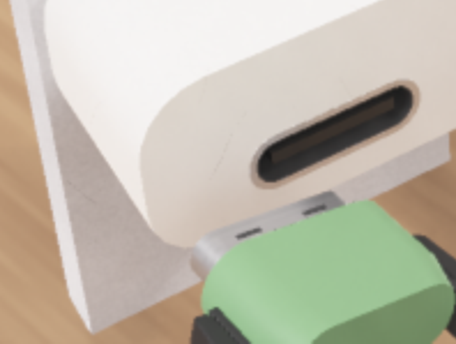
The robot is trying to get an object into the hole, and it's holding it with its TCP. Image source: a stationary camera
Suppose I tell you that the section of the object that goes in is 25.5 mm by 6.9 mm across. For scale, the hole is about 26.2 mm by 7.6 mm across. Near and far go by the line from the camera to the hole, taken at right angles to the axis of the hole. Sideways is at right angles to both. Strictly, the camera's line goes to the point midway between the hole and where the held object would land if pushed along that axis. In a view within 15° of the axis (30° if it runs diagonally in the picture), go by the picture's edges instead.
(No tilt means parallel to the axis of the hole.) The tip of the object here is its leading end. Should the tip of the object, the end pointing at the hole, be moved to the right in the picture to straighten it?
Yes
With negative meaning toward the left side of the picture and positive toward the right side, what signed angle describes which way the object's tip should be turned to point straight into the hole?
+7°
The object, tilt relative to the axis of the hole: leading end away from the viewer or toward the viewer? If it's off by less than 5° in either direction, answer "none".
none
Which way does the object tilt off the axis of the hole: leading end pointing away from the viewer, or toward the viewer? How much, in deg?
4° toward
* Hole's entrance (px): (336, 133)
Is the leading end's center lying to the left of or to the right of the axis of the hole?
Left
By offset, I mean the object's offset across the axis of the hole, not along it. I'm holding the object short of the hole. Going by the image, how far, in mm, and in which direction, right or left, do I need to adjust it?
16.0 mm, right
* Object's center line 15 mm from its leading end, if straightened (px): (317, 300)
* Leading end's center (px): (265, 230)
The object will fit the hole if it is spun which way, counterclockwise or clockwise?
counterclockwise
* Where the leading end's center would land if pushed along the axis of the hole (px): (238, 193)
